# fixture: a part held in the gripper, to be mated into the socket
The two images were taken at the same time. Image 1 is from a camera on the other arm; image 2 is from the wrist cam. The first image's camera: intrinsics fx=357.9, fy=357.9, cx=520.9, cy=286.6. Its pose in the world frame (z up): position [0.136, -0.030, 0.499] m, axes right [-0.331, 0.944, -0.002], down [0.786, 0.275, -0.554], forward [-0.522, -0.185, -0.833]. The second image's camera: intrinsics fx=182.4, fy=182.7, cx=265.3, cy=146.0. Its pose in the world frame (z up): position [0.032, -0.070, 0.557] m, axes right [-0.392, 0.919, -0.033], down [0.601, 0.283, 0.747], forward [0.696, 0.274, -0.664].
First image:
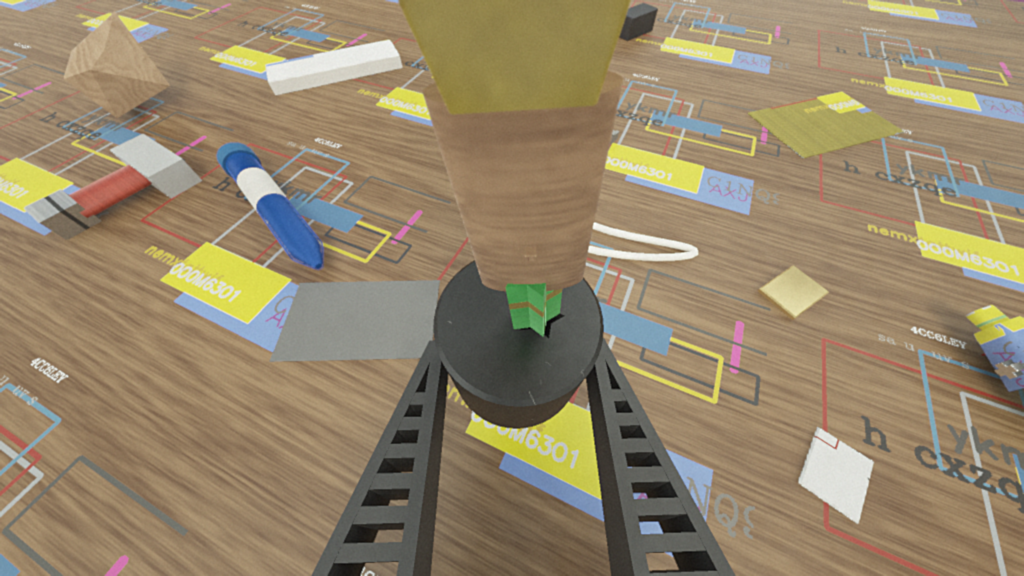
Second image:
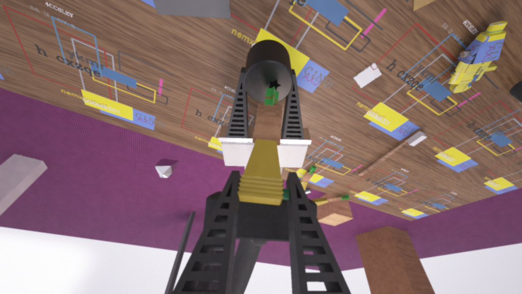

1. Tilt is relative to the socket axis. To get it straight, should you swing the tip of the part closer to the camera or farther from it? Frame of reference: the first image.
closer

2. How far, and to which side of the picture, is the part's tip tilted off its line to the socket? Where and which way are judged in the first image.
5° to the right

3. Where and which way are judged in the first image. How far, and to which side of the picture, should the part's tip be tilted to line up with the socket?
5° to the left

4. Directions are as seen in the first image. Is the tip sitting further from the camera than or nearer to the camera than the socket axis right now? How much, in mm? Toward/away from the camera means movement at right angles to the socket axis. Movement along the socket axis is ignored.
2.3 mm nearer

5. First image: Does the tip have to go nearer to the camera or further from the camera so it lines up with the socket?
further

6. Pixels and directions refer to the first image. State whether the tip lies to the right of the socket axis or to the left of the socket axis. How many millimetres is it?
1.2 mm left

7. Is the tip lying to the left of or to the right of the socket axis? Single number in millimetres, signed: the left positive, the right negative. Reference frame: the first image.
1.2
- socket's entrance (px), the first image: (539, 316)
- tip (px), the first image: (534, 314)
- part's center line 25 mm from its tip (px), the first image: (530, 246)
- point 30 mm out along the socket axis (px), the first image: (555, 231)
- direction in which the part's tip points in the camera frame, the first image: [0.05, 0.46, 0.88]
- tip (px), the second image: (272, 91)
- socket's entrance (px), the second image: (274, 85)
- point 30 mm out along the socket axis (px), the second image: (275, 112)
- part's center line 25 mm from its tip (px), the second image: (269, 114)
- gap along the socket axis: 5.0 mm
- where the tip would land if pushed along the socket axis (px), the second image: (271, 87)
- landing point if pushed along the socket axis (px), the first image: (532, 324)

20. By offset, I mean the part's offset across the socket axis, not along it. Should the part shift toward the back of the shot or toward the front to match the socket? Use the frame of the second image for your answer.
Toward the front

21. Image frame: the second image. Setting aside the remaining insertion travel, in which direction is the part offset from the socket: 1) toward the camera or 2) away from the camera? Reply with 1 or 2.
2
